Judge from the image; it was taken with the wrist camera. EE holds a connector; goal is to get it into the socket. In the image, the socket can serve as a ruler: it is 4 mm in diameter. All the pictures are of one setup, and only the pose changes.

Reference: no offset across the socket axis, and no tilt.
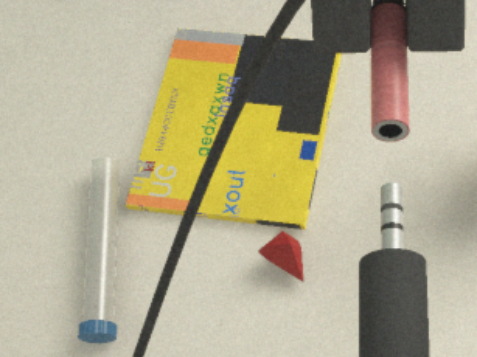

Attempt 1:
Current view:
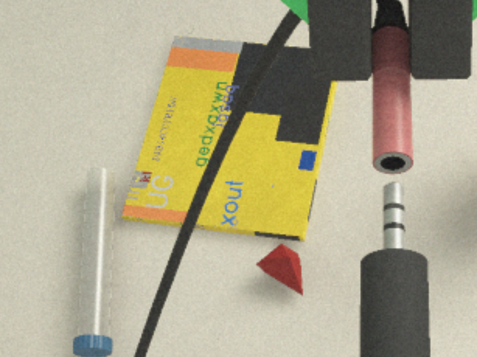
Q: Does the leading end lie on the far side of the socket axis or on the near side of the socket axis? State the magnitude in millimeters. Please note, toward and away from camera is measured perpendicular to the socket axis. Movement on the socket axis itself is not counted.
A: Far side, 3.8 mm

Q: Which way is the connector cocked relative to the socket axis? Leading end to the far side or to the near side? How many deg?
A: 0°
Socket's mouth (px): [392, 163]

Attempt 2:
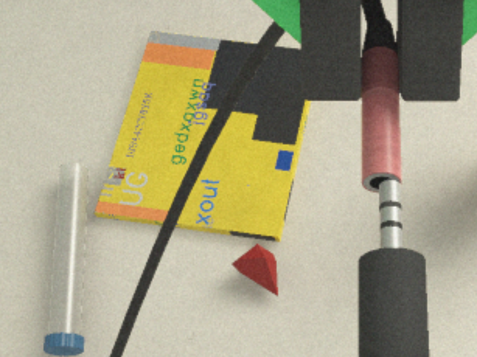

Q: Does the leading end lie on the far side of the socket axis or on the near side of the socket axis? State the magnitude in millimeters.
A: Near side, 0.2 mm

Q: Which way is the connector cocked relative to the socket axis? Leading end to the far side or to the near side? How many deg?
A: Near side, 1°
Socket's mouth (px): [381, 182]

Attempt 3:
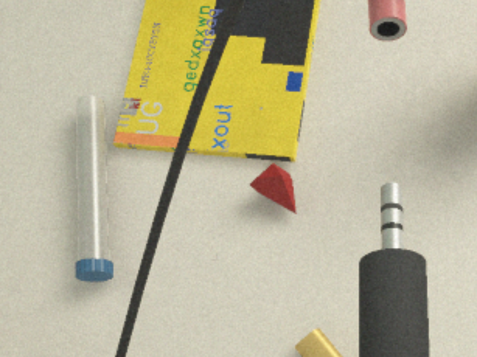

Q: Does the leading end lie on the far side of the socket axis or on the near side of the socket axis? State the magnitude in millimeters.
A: Far side, 2.0 mm

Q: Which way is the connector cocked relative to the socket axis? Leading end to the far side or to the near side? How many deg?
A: Far side, 4°
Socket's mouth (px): [388, 29]
